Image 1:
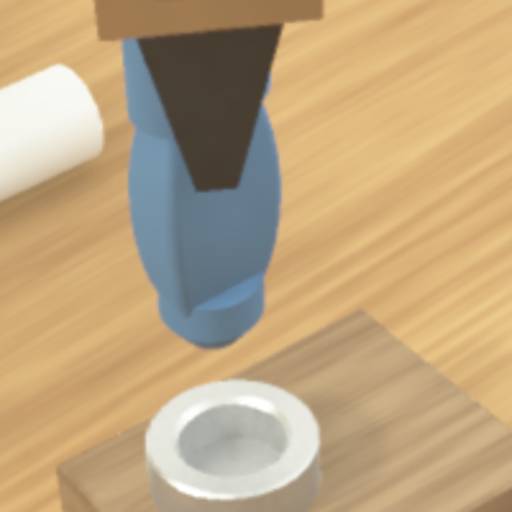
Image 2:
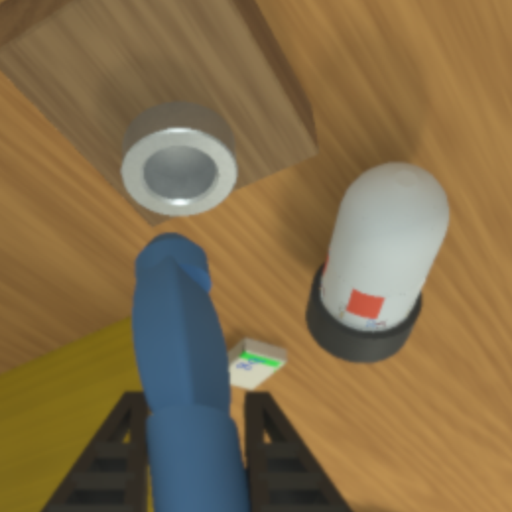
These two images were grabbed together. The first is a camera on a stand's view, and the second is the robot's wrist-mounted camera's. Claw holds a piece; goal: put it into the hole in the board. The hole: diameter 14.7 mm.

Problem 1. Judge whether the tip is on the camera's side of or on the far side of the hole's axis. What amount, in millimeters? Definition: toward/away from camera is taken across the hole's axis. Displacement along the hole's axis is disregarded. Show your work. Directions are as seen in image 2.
Image 2: tip at (168, 246), hole at (179, 176)
Image 1: tip at (212, 327), hole at (231, 436)
Let g be the gap along the axis, d the offset away from image 2's camera, and s the offset to the right in image 2
s ≈ -2.3 mm
In image 2 it looks 12.9 mm out along the axis: 0.69 g + 0.72 d + 0.01 s = 12.9
In image 1 it looks -1.4 mm across the axis (right is positive): -1.0 d + 0.02 s = -1.4
Solving: g = 17.3 mm, d = 1.4 mm
Answer: 1.4 mm to the far side
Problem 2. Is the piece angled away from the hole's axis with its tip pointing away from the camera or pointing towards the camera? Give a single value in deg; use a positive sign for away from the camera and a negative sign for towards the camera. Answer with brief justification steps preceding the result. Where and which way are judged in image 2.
If it were straight, the piece would be seen about 49° from end-on
It's seen about 49° from end-on
Its back end leans 49 - 49 = 0°
Answer: 0
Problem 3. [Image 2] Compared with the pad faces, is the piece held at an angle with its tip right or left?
Left
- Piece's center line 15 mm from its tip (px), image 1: (208, 243)
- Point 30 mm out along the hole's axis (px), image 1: (218, 260)
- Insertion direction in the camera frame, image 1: [0.05, 0.71, 0.71]
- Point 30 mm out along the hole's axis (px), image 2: (182, 296)
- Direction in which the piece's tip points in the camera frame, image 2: [-0.12, -0.85, 0.52]
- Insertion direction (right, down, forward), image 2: [-0.03, -0.86, 0.51]
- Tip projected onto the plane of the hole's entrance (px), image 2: (168, 181)
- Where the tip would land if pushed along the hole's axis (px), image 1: (220, 425)
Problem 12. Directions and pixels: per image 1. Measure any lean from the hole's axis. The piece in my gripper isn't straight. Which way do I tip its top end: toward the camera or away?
Away from the camera.
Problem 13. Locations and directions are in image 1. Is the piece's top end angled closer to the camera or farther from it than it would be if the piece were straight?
It's angled closer to the camera.
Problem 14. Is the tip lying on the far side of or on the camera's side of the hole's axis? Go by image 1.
Far side
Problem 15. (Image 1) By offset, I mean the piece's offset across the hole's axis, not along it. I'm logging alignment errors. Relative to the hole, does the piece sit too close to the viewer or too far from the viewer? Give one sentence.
It sits too far from the viewer.
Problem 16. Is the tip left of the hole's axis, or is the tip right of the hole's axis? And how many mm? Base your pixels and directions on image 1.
1.4 mm left
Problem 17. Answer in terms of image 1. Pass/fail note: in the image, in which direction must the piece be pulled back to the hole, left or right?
Right
